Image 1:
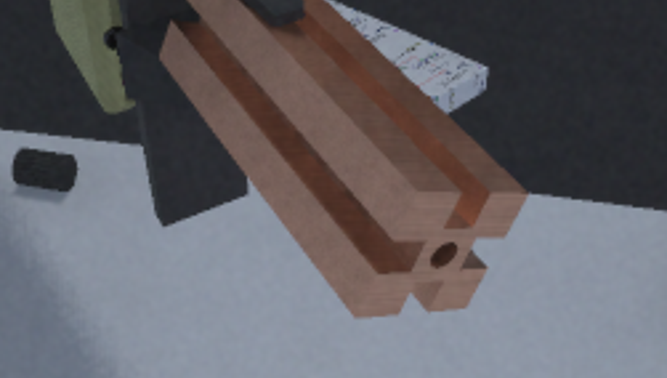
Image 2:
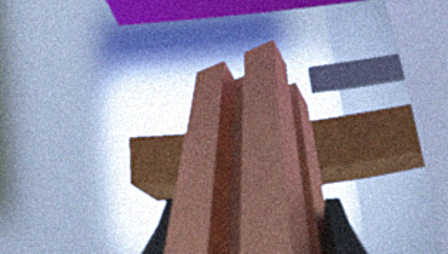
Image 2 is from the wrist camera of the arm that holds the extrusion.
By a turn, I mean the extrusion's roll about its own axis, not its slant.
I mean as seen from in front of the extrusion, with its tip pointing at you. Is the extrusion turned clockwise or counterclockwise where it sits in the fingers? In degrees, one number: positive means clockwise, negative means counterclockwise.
26
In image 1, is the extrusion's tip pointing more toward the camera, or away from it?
Toward
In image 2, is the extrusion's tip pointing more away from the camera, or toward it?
Away
